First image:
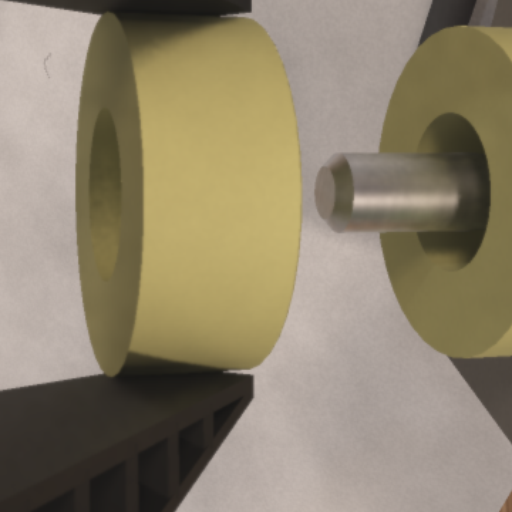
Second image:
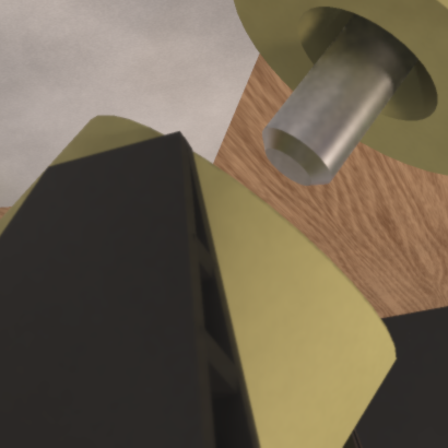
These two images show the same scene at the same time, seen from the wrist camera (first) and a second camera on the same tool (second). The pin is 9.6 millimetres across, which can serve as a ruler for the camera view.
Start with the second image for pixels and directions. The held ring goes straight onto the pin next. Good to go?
Yes. It's lined up and straight, so guide it straight on.
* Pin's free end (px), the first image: (324, 192)
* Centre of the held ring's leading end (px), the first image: (239, 193)
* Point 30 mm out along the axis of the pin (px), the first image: (74, 194)
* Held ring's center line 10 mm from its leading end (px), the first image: (155, 193)
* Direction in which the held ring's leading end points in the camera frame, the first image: [0.96, -0.01, 0.26]
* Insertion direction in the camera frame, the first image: [0.96, -0.01, 0.26]
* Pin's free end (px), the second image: (288, 167)
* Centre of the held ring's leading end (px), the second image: (232, 241)
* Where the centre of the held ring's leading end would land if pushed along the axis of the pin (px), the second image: (288, 167)
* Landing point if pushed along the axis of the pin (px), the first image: (324, 192)
